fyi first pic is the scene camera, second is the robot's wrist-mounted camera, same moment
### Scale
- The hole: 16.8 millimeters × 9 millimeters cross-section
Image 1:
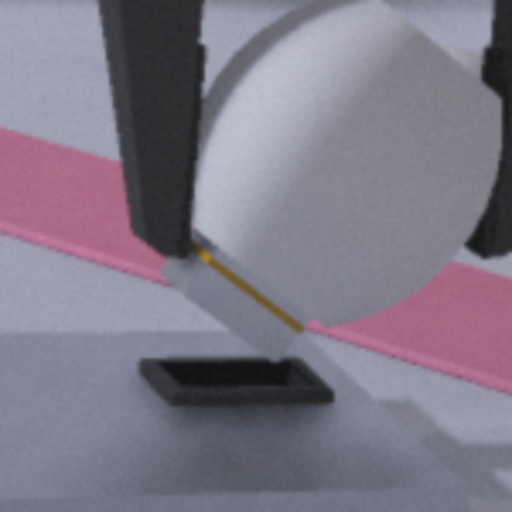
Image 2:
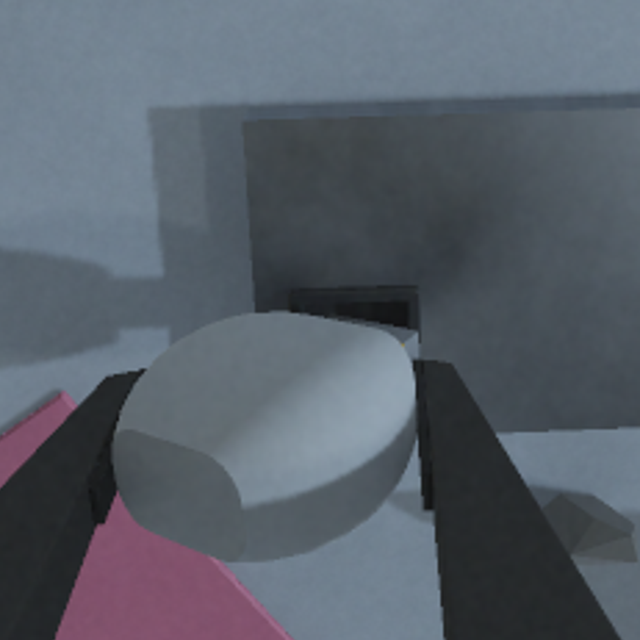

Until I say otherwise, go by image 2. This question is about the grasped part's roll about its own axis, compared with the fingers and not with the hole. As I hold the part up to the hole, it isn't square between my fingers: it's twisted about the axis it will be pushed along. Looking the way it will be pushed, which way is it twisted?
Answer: Counterclockwise
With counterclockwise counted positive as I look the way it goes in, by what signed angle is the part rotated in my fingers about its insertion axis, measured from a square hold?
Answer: 4.0°
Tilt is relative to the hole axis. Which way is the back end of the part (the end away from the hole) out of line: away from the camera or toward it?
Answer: Away from the camera
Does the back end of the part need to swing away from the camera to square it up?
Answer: No
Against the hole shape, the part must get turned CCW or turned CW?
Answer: CW
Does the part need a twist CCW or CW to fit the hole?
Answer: It needs a 3.8° twist CW.
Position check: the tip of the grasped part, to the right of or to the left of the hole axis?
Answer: Right
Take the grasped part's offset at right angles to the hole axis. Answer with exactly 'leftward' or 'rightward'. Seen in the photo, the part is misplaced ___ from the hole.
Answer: rightward
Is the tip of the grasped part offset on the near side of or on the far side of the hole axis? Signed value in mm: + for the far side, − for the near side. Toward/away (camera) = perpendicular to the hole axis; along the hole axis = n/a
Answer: -0.7
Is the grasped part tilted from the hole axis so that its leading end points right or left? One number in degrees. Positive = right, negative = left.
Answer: 34.6
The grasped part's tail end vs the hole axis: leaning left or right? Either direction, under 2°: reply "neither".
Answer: Left
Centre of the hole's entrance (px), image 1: [236, 373]
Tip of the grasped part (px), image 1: [217, 318]
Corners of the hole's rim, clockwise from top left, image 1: [157, 361], [290, 360], [317, 385], [181, 387]
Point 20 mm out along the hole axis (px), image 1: [255, 209]
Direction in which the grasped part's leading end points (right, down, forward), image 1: [-0.62, 0.78, -0.07]
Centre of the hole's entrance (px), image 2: [355, 329]
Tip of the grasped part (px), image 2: [377, 346]
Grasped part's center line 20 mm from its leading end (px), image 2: [291, 409]
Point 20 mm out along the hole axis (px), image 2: [352, 395]
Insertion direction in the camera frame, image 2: [-0.04, -0.24, 0.97]
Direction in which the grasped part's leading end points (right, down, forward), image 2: [0.54, -0.22, 0.81]
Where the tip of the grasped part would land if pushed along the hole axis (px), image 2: [377, 325]
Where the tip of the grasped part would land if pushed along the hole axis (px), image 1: [210, 375]
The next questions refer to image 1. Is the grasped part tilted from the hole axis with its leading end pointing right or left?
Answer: Left
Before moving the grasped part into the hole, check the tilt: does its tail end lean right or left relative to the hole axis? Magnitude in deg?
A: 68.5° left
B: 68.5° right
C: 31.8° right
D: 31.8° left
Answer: C
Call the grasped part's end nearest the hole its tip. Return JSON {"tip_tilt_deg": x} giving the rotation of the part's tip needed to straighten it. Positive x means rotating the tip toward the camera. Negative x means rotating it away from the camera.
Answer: {"tip_tilt_deg": -14.5}
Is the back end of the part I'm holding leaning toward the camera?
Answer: No.
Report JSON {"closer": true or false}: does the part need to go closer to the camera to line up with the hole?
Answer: {"closer": false}
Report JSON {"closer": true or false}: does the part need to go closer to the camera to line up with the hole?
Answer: {"closer": false}
